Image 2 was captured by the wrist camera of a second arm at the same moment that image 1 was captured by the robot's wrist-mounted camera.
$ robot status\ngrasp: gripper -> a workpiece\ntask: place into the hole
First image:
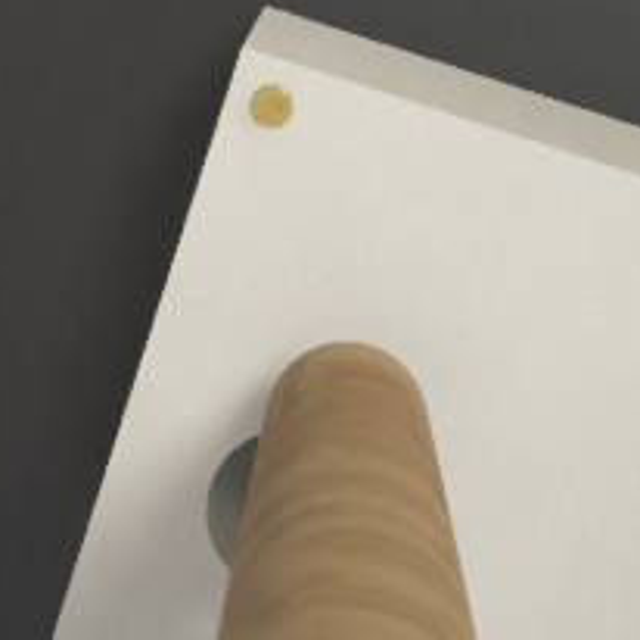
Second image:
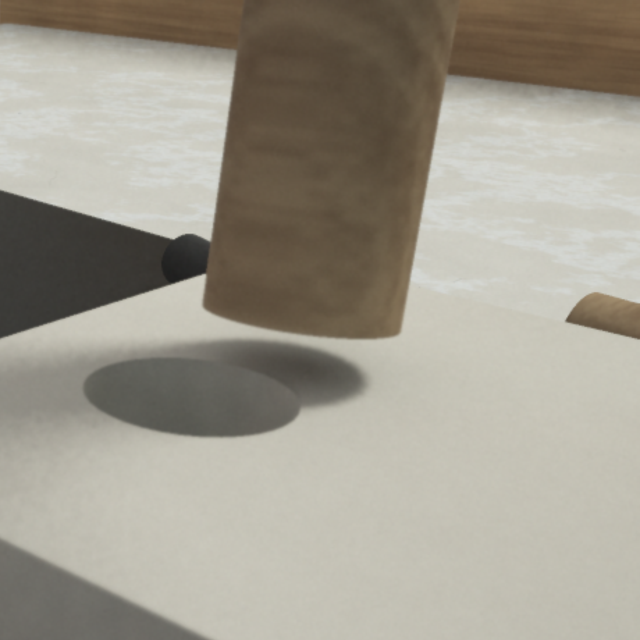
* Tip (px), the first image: (346, 426)
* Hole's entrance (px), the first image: (289, 512)
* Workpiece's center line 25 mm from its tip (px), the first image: (346, 501)
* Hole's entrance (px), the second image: (190, 394)
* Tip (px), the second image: (299, 316)
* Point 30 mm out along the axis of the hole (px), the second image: (224, 68)
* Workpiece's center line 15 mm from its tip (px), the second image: (323, 164)
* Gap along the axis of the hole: 5.3 mm
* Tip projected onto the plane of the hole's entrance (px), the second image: (293, 366)
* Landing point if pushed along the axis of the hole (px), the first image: (346, 407)

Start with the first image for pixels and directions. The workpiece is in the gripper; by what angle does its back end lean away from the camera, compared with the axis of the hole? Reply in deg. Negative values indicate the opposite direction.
-7

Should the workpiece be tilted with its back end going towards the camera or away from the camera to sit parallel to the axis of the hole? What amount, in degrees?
7° away

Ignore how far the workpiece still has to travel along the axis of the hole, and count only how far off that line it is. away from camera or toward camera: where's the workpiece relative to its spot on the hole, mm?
toward camera, 13.0 mm

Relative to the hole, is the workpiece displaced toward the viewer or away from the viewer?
Toward the viewer

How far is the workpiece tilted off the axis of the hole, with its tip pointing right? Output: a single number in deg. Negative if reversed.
0

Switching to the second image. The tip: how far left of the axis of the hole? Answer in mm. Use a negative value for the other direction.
-9.4

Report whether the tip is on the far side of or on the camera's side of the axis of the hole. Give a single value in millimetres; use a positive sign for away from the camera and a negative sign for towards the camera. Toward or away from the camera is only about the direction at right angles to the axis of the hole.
11.0

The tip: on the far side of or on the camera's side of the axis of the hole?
Far side
